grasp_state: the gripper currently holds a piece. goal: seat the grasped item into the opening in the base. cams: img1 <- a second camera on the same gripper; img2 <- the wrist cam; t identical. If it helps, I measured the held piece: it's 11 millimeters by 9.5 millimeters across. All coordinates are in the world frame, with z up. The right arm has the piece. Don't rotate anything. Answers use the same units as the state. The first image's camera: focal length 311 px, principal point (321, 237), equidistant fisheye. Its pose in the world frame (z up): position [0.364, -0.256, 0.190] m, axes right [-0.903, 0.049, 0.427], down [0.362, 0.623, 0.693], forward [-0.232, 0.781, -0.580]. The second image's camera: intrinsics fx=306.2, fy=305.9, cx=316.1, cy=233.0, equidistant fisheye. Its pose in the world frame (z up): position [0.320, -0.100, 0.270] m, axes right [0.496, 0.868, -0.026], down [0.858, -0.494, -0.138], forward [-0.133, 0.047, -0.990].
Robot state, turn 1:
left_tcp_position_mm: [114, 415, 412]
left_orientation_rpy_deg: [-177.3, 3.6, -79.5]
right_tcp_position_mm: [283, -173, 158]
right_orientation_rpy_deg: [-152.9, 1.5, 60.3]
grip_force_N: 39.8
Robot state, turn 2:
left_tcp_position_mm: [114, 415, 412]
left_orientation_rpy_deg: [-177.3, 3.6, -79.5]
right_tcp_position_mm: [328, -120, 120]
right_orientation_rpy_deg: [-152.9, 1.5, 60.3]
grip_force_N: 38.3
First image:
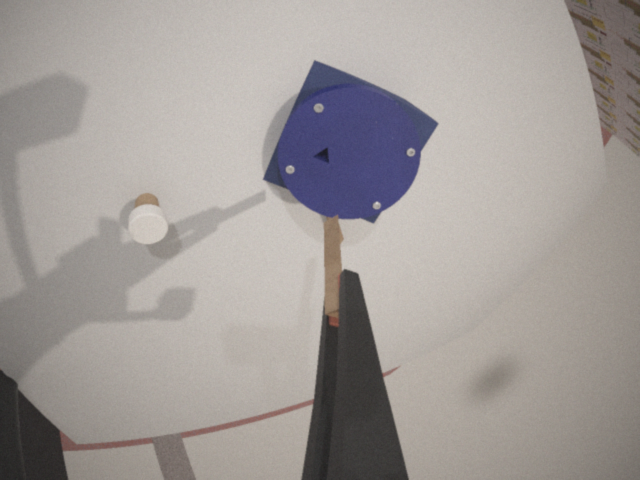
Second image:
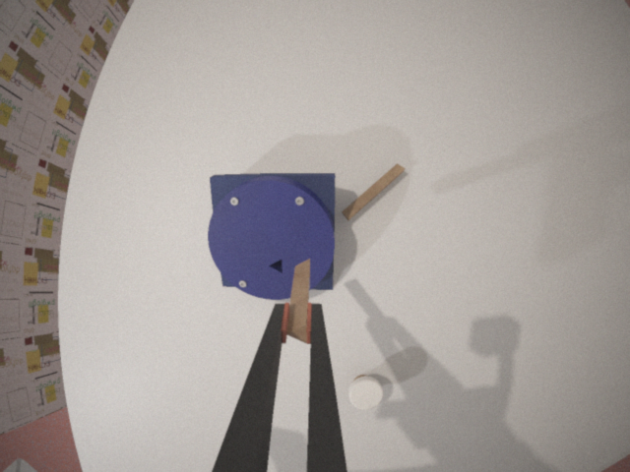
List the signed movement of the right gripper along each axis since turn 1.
[45, 53, -38]

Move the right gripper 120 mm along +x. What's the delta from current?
[120, 0, 0]

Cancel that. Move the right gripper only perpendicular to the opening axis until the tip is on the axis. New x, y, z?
[330, -149, 111]
